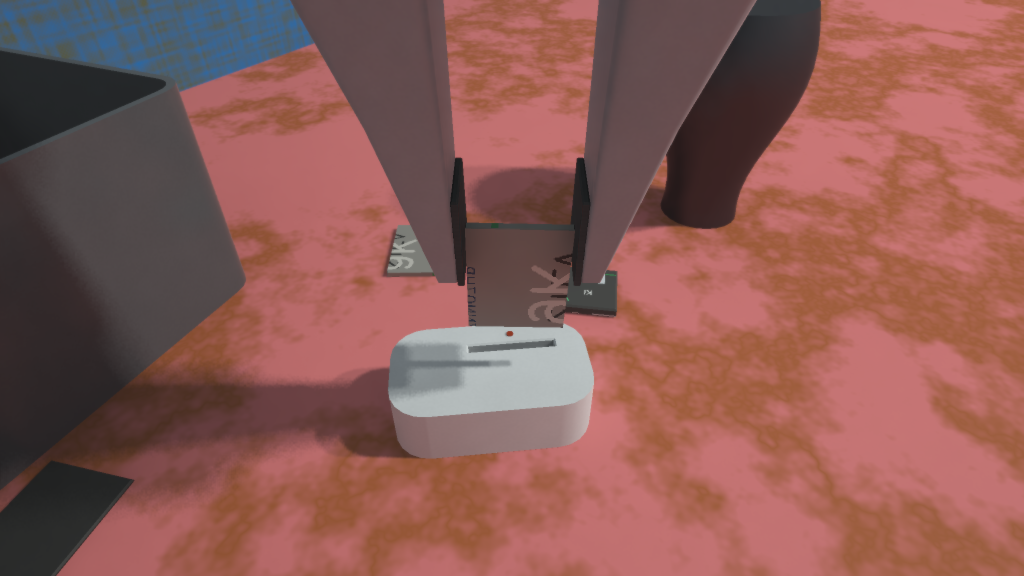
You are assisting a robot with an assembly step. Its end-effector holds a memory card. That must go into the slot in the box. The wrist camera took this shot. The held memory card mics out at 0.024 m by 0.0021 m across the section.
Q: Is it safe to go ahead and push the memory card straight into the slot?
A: No. Tilt the memory card's upper end 5° away from the camera, pivoting on its lower end. Roll it 6° counterclockwise, as seen from its upper end. Shift the memory card 1.1 mm left and 7.6 mm away from the camera. Then guide it straight in.
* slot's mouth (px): [511, 345]
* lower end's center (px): [515, 324]
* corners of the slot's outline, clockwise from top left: [468, 345], [553, 338], [554, 345], [468, 351]
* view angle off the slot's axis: 45°
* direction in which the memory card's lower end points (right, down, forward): [-0.03, 0.71, 0.70]
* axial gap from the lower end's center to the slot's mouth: 15.0 mm
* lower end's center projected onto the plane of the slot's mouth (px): [515, 365]
